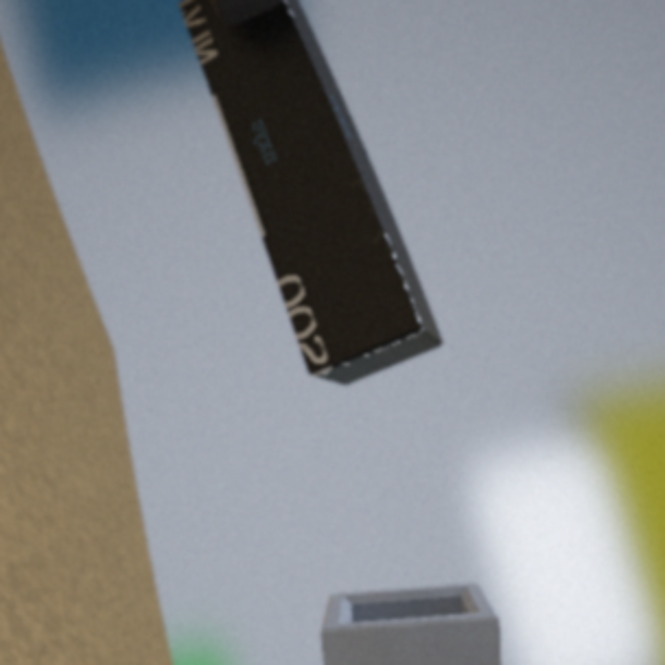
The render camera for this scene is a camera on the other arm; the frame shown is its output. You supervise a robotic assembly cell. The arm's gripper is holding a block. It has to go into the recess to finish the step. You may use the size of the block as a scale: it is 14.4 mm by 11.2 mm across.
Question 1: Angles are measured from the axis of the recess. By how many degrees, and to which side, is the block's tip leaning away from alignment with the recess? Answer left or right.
14 degrees, right
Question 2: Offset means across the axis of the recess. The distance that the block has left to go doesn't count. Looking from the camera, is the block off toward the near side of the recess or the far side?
Near side
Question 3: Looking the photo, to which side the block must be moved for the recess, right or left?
Right
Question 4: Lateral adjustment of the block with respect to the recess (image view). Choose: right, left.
Right
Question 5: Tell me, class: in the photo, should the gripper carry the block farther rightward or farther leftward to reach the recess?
It should carry it farther rightward.
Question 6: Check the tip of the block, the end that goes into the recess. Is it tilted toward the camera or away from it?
Toward the camera
